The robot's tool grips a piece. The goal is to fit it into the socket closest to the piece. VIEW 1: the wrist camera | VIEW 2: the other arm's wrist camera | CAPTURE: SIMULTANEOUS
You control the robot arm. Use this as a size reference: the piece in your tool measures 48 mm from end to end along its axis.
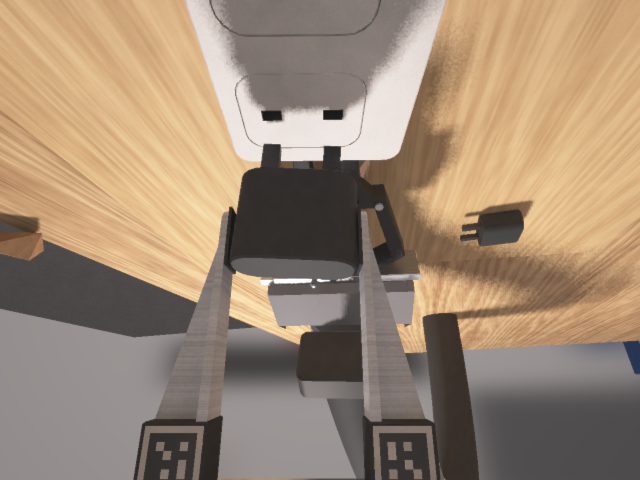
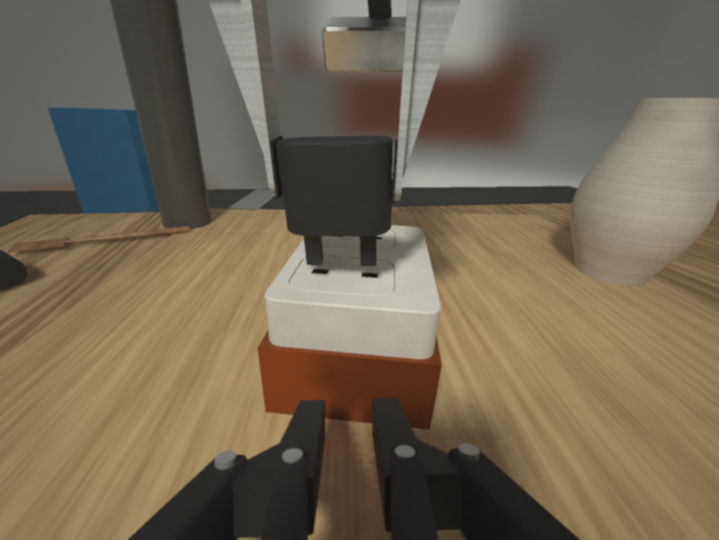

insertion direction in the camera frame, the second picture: [-0.03, 0.90, 0.44]
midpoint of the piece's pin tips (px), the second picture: (341, 264)
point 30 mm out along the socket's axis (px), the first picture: (301, 185)
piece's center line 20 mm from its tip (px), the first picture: (298, 194)
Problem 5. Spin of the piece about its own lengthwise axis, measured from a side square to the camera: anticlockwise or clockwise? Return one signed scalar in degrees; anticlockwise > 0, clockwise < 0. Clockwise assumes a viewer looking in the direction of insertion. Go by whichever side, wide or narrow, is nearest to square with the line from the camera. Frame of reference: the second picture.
-10
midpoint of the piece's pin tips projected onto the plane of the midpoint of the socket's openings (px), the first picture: (302, 130)
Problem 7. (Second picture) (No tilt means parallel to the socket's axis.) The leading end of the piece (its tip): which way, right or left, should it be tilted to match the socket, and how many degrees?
Left, 4°
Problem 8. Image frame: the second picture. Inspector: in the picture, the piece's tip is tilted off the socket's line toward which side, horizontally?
Right
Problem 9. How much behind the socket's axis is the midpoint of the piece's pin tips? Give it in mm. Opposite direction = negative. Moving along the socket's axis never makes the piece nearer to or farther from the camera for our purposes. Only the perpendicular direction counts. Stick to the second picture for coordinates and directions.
-7.7
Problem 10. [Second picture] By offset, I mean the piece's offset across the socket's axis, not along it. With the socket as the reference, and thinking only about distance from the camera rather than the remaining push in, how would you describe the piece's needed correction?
Further from the camera
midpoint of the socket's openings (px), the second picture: (344, 273)
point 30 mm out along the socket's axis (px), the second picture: (345, 206)
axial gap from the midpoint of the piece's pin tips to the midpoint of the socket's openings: 8.0 mm
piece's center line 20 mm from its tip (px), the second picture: (339, 216)
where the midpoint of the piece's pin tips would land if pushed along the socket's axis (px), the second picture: (341, 281)
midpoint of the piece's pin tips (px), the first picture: (302, 147)
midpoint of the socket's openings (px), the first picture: (302, 115)
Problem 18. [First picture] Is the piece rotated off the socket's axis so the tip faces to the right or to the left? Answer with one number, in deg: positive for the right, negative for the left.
3
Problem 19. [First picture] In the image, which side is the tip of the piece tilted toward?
Right
